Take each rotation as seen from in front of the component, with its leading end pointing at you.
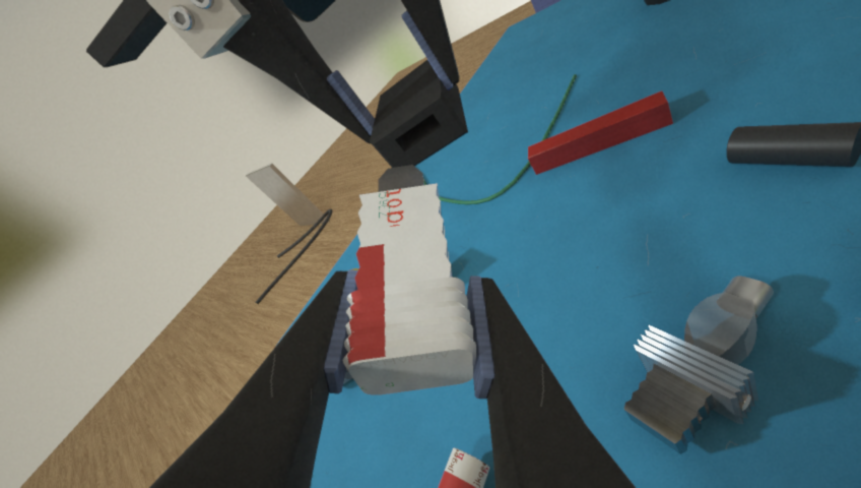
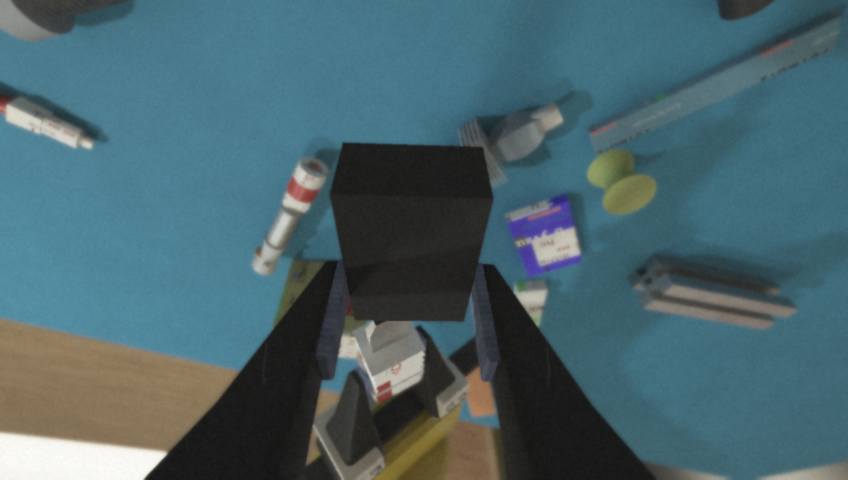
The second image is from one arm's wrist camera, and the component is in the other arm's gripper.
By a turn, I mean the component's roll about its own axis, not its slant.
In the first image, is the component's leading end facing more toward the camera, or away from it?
away

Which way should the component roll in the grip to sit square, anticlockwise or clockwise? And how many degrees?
anticlockwise, 9.8°
